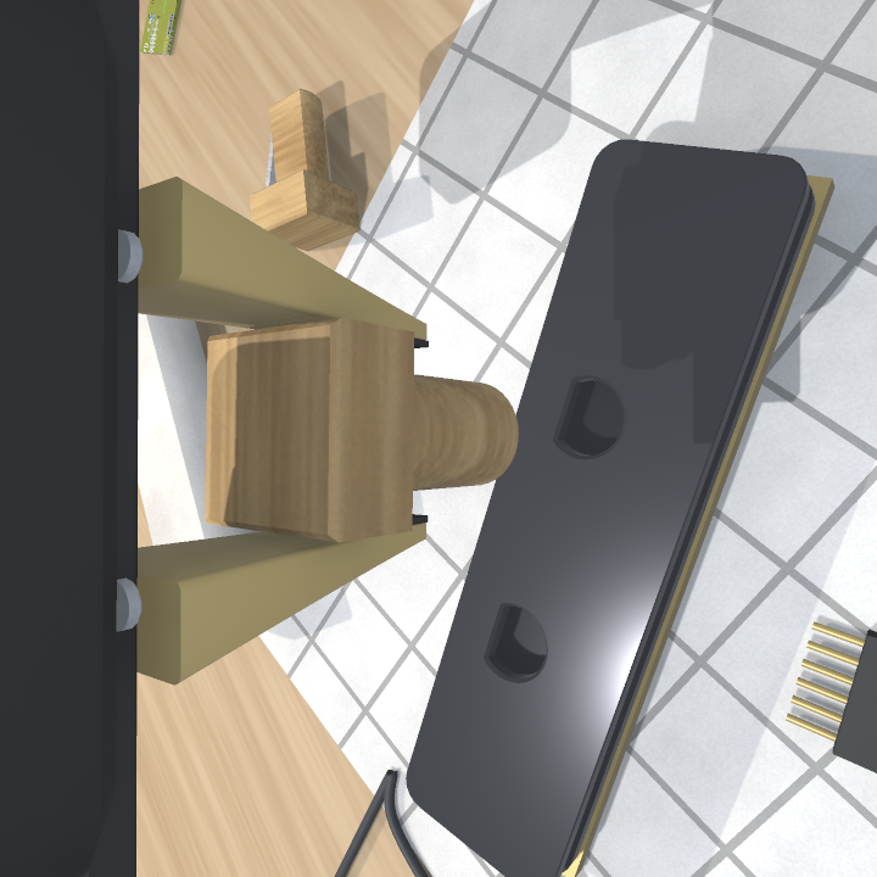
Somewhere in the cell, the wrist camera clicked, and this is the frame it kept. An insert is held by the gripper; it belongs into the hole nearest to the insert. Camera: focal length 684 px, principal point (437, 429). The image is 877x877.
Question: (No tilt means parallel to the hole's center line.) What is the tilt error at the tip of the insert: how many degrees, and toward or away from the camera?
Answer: 3° toward the camera
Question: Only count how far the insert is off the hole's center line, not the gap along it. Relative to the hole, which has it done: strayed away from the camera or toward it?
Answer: toward
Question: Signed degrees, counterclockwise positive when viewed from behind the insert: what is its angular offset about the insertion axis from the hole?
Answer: +19
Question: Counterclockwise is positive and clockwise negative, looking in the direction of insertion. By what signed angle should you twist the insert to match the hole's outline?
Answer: -19°
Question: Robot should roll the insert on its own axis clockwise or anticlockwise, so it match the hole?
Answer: clockwise
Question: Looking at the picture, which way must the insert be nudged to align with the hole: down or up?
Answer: Up
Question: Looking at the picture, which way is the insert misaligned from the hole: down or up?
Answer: Down
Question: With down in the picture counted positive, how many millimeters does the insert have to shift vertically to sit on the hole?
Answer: -4.3 mm
